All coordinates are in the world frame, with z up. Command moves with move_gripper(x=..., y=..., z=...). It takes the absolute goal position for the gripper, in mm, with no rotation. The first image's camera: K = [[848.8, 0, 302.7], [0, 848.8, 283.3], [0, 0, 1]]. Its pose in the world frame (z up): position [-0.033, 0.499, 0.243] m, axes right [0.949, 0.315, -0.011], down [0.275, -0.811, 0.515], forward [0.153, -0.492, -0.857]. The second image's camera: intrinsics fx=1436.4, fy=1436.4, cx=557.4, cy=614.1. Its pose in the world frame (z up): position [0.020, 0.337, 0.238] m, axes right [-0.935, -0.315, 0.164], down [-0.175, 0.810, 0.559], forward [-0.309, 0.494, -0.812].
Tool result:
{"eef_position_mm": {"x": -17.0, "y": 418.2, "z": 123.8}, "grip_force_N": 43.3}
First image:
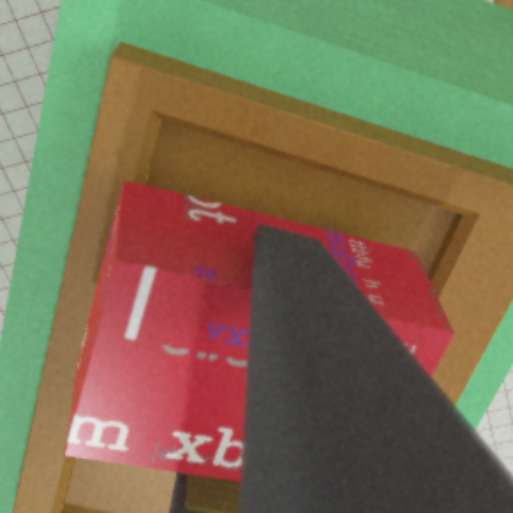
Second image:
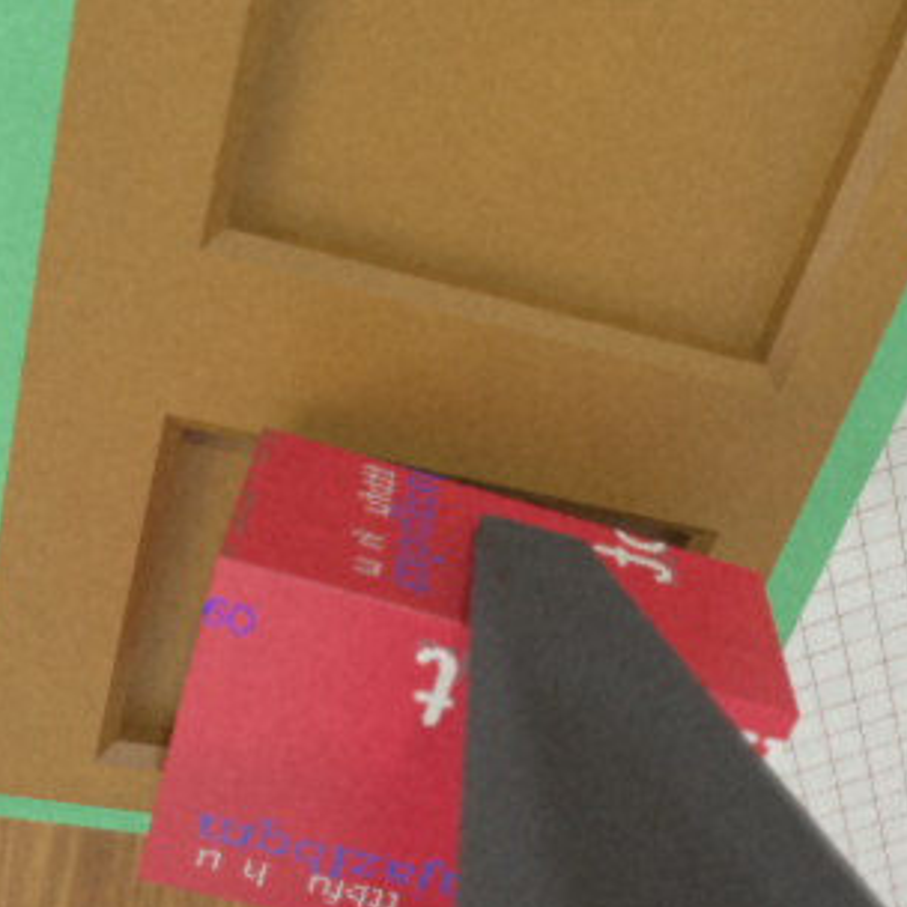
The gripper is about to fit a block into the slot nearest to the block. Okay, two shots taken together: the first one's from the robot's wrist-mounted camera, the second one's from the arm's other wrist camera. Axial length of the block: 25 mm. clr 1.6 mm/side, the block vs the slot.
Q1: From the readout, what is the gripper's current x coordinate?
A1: -17.0 mm

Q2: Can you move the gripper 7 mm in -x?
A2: move_gripper(x=-24.0, y=418.2, z=123.8)
